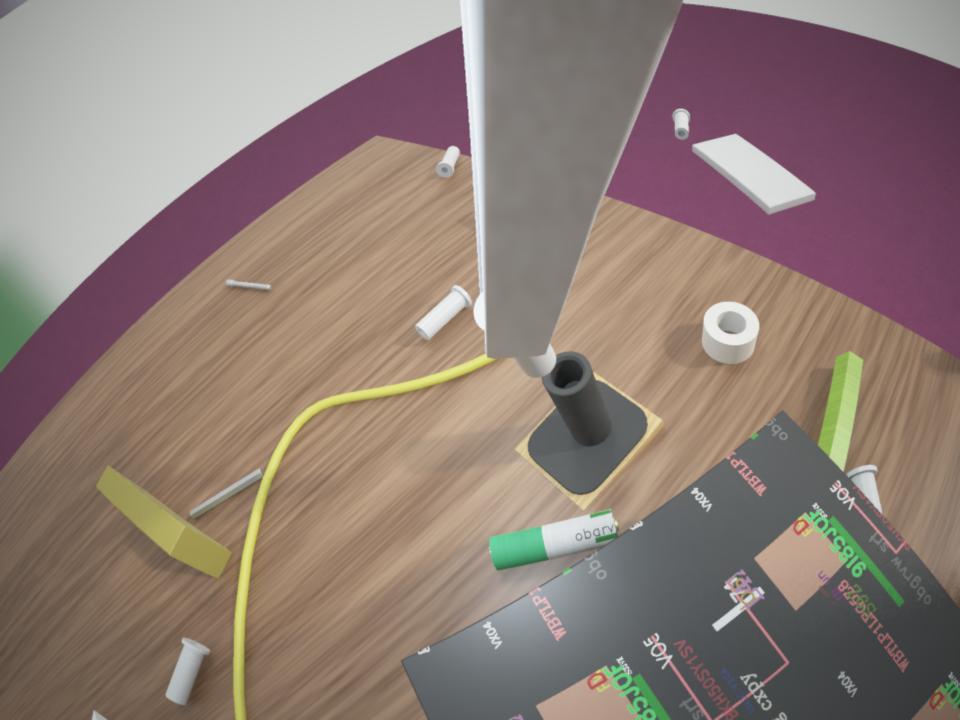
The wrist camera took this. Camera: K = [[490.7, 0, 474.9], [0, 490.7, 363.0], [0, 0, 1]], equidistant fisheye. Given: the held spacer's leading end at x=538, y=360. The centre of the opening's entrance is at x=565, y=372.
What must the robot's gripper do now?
Swing the held spacer's rear end 7° away from the camera, pivoting on its leading end. Move the held spacer 6.5 mm right and 8.5 mm away from the camera. Then push it straight in.
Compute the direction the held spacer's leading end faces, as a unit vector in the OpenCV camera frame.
[0.37, 0.40, 0.84]
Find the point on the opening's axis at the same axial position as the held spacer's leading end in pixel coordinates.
x=546, y=332
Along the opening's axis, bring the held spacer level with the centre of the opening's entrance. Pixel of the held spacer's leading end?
x=558, y=398
